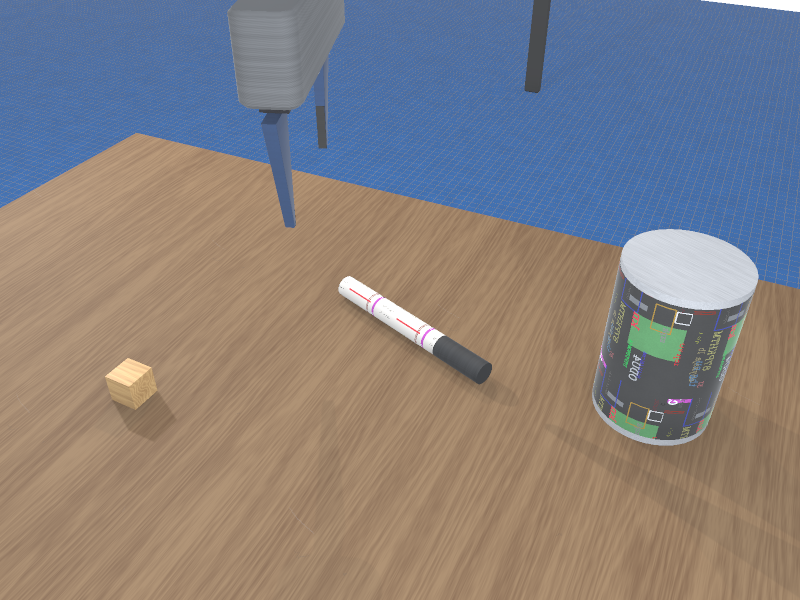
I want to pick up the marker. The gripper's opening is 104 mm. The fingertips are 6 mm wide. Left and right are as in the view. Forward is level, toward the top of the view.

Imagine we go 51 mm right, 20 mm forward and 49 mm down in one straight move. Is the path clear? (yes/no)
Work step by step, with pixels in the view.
Path of the gripper's tip: (308, 183) to (387, 232)
Height above the table: 117 mm to 68 mm
Nothing is in the way.
Answer: yes
